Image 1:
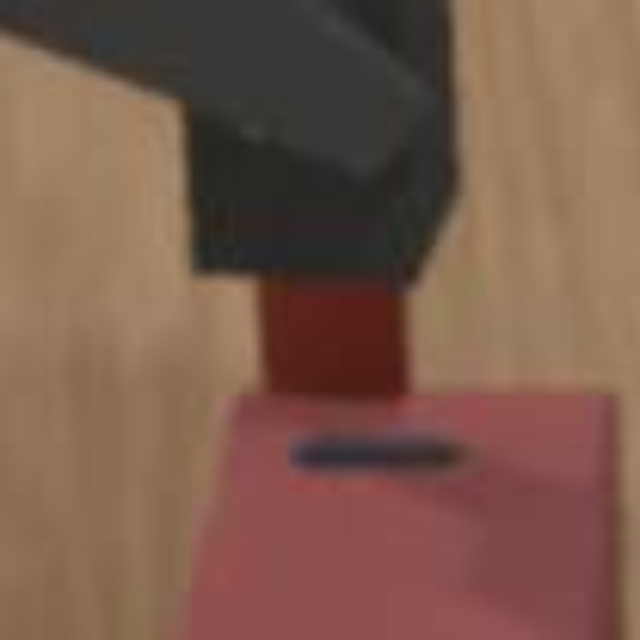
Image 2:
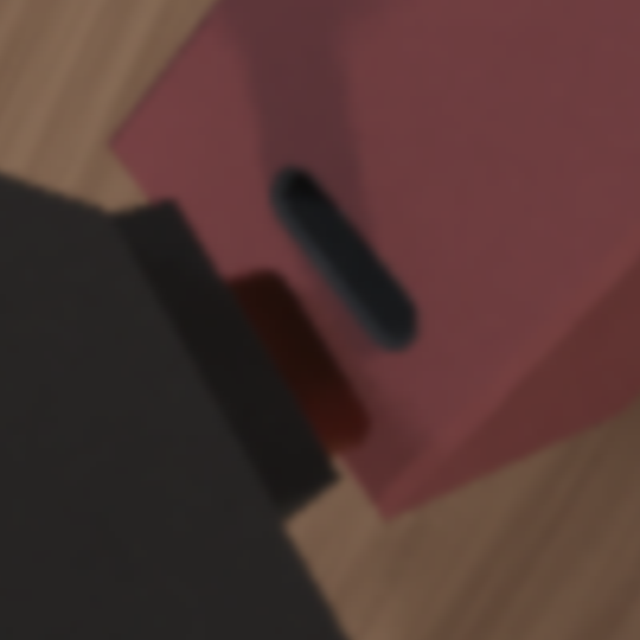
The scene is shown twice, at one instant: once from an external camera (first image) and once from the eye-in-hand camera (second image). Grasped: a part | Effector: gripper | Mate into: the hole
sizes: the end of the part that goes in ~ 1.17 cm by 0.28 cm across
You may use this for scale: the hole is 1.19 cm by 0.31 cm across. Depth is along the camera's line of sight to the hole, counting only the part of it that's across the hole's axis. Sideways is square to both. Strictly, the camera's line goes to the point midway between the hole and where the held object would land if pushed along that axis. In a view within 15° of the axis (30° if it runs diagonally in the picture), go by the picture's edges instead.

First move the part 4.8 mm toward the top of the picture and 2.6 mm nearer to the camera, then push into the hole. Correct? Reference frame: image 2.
No. Twist the part 7 deg anticlockwise, as seen from its rear end. Then make that move, and push it straight in.
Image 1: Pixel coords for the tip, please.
(336, 390)
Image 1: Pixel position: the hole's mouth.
(376, 453)
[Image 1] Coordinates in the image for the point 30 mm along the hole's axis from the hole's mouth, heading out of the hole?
(358, 100)
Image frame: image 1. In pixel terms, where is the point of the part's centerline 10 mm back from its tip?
(330, 275)
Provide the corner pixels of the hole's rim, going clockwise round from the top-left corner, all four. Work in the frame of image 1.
(300, 442), (456, 442), (453, 464), (295, 465)
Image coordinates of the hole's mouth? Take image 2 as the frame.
(342, 256)
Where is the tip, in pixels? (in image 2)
(312, 354)
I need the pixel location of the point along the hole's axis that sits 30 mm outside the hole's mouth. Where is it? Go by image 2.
(20, 348)
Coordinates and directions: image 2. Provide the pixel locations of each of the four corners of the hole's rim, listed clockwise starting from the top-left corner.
(296, 165), (419, 319), (390, 351), (270, 197)
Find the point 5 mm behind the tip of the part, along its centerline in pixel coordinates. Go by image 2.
(264, 370)
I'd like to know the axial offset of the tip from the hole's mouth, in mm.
2.8
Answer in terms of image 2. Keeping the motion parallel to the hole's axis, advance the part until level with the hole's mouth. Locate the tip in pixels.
(338, 345)
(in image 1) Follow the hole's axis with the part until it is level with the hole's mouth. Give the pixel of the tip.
(338, 422)
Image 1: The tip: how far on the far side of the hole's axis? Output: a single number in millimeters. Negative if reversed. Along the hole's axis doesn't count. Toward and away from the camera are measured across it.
4.8
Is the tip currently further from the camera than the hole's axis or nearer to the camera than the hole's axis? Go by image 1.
further
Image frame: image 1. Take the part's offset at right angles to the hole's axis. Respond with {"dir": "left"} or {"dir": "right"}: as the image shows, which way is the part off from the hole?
{"dir": "left"}
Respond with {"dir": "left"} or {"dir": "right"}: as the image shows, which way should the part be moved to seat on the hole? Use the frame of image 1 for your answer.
{"dir": "right"}
